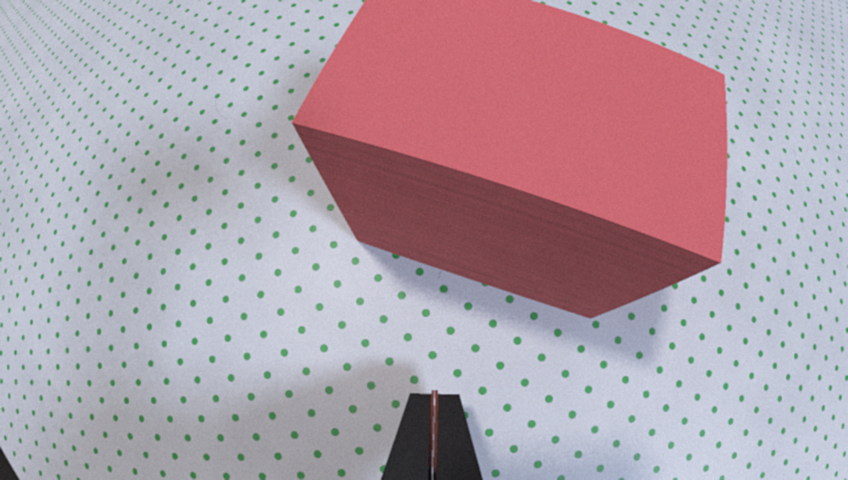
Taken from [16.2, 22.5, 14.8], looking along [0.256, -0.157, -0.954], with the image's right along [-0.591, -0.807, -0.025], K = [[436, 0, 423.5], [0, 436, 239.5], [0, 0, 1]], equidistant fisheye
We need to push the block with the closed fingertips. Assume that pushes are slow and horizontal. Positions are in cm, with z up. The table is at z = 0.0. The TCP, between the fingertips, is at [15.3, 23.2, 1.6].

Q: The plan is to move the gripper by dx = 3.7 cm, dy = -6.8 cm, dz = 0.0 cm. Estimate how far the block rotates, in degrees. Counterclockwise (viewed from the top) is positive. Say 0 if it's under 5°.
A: 29
